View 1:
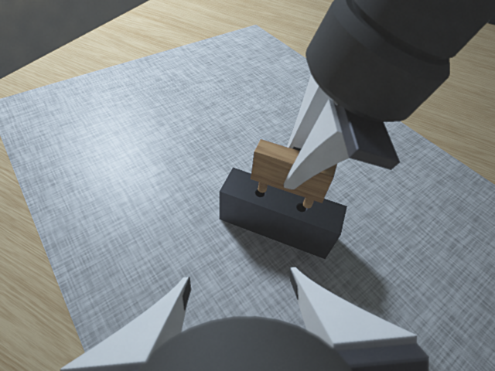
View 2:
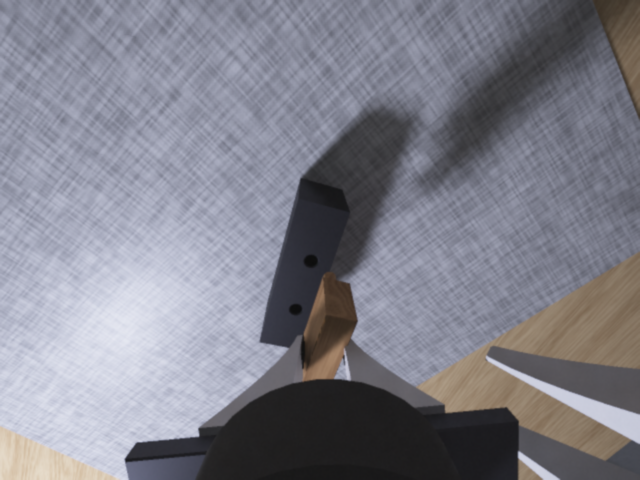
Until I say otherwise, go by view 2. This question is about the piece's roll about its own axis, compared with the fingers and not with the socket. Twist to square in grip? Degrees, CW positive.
-20.7°
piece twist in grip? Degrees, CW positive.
+20.7°
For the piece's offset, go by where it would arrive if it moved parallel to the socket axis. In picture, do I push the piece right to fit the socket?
No
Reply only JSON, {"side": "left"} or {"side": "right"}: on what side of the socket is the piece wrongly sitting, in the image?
{"side": "right"}
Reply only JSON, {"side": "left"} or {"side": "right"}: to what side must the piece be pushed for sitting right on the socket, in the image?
{"side": "left"}
